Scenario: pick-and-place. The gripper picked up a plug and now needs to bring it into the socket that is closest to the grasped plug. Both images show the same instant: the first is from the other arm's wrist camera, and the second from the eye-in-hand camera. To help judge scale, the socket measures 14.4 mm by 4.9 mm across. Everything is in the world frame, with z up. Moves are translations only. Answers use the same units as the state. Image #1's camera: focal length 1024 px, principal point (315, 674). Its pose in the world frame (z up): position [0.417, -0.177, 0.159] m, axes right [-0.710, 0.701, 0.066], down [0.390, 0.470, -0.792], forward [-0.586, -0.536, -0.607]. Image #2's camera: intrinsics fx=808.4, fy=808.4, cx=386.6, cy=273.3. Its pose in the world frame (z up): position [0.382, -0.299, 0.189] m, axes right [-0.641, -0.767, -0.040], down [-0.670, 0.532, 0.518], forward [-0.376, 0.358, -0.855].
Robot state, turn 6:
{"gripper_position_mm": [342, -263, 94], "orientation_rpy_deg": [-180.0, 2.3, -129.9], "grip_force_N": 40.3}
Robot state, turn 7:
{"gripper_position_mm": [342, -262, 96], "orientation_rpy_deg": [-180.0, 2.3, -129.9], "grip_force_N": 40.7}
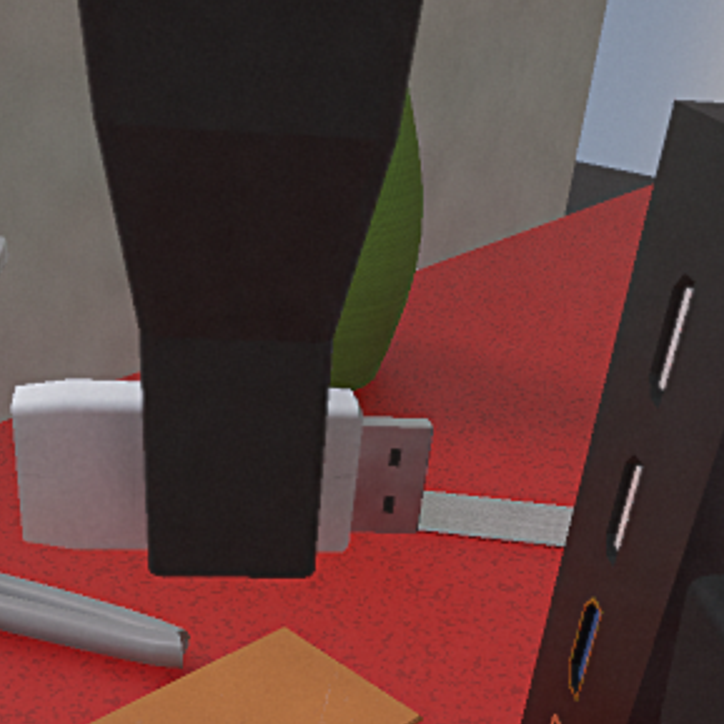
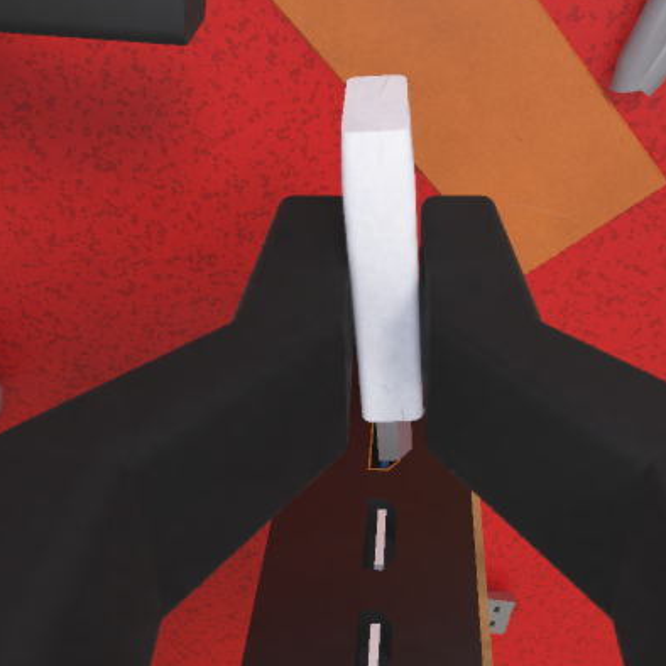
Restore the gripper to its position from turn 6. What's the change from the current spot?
[0, -1, -2]

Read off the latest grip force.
40.7 N
